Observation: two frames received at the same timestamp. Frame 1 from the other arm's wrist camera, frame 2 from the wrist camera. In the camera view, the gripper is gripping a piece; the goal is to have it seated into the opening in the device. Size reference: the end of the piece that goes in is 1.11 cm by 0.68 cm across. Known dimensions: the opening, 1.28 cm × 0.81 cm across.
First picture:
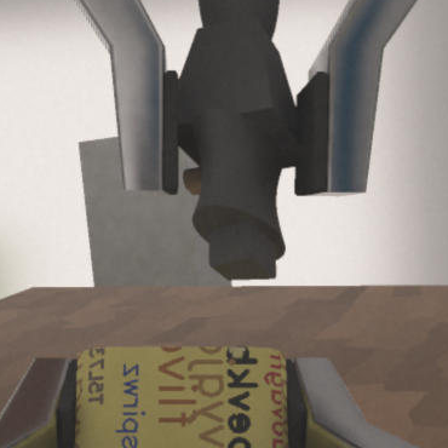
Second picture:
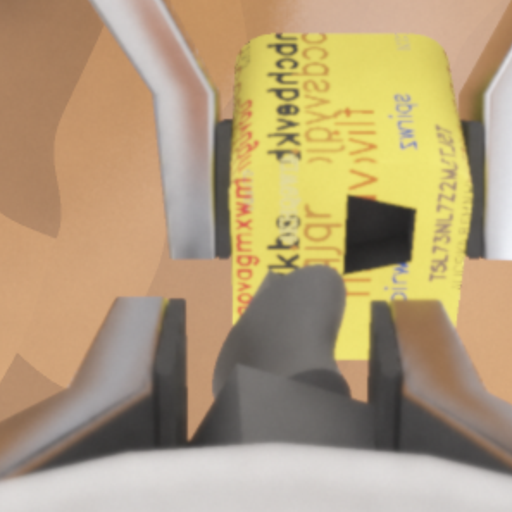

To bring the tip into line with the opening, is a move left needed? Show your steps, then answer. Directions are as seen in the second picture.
Tip at [277, 310], opening at [379, 235]
Gap along the axis ≈ 13.1 mm
Pushed straight in, it lands at [277, 228]
Its miss has a component of 102.0 px left
Scale that way ≈ 8.68 px/mm
Offset = 102.0 / 8.68 = 11.8 mm
Answer: No
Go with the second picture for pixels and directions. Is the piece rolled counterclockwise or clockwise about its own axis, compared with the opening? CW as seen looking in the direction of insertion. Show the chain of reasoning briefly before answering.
Across its tip, its midline runs from [249, 301] to [305, 318]
Matched to the opening, that would run from [247, 309] to [307, 310]
So it's rolled about 23° clockwise
Answer: Clockwise
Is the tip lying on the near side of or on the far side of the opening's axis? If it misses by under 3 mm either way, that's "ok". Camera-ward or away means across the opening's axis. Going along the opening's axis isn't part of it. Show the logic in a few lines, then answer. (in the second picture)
The second picture: tip at [277, 310], opening at [379, 235]
The first picture: tip at [241, 271], opening at [156, 364]
Let g be the gap along the axis, d the offset away from the second picture's camera, and s the offset to the right in the second picture
s ≈ -11.8 mm
In the second picture it looks 7.0 mm out along the axis: 0.67 g + 0.74 d + 0.04 s = 7.0
In the first picture it looks 13.1 mm out along the axis: 0.98 g - 0.21 d + 0.01 s = 13.1
Solving: g = 13.1 mm, d = -1.8 mm
Answer: ok
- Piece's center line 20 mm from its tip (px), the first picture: [240, 141]
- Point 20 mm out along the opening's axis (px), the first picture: [157, 228]
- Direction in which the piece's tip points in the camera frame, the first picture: [-0.01, 0.95, -0.30]
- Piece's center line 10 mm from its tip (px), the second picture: [277, 379]
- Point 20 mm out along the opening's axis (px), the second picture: [391, 363]
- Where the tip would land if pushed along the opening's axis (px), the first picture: [243, 363]
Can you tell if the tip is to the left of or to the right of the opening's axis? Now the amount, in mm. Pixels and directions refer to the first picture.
11.9 mm right
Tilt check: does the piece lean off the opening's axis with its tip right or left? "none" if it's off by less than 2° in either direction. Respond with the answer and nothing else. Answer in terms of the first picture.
none
